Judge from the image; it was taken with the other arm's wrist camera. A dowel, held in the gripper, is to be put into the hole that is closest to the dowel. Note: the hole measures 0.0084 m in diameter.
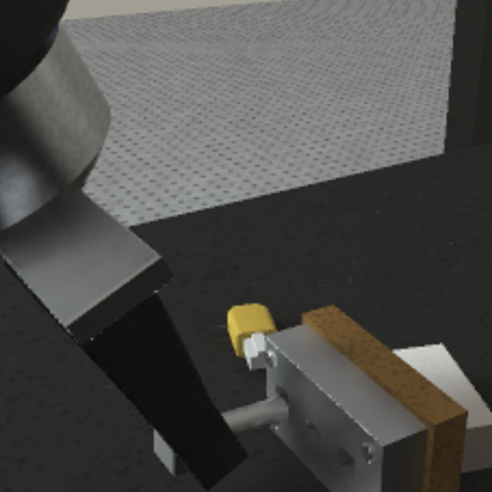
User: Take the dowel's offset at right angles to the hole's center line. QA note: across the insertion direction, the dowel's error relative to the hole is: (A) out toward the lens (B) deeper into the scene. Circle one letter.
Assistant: A
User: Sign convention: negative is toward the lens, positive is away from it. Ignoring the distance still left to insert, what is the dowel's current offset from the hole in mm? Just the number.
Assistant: -5.4
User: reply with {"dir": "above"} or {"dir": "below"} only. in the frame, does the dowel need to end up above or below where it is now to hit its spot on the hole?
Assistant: {"dir": "above"}
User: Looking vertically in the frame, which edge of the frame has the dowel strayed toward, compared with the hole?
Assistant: The bottom edge
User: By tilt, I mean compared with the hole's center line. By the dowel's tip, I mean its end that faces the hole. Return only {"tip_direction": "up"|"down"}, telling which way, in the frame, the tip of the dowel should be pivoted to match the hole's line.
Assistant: {"tip_direction": "up"}
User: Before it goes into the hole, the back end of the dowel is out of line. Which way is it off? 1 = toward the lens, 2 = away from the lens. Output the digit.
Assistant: 1
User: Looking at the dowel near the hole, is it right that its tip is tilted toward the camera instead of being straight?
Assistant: No
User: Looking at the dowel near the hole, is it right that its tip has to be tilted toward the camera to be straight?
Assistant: Yes
